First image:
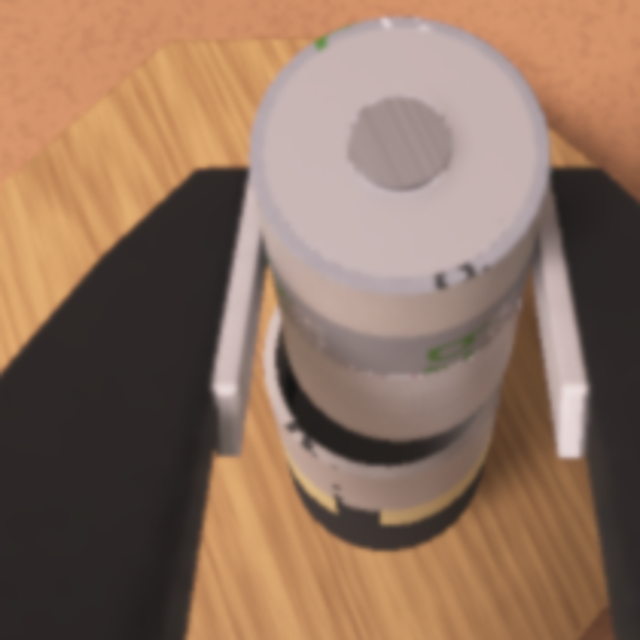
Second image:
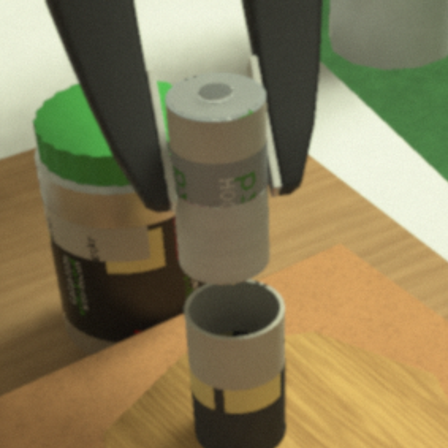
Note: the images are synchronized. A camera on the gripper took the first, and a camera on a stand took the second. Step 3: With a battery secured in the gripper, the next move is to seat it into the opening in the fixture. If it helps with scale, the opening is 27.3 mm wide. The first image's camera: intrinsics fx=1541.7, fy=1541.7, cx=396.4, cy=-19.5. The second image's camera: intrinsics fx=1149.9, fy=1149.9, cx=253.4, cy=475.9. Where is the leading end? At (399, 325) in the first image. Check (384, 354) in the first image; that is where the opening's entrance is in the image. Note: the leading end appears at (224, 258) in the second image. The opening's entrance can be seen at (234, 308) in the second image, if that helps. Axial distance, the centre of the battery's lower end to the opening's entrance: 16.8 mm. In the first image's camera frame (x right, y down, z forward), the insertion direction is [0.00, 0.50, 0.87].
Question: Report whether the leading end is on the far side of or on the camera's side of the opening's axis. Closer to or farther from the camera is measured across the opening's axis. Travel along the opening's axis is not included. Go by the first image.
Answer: Camera's side
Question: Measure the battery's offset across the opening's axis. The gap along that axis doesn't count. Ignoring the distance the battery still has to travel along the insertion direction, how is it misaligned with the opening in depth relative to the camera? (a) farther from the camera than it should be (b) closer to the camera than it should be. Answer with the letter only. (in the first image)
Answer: b
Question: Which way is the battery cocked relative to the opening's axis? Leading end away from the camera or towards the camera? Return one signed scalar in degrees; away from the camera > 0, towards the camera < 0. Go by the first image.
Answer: 0
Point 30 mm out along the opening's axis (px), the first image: (382, 273)
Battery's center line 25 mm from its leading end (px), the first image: (399, 248)
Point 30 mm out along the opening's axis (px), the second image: (229, 221)
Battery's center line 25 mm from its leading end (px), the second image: (220, 181)
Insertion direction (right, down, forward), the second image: [0.03, 0.70, 0.71]
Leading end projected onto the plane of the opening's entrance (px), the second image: (227, 305)
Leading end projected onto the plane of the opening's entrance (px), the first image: (399, 367)
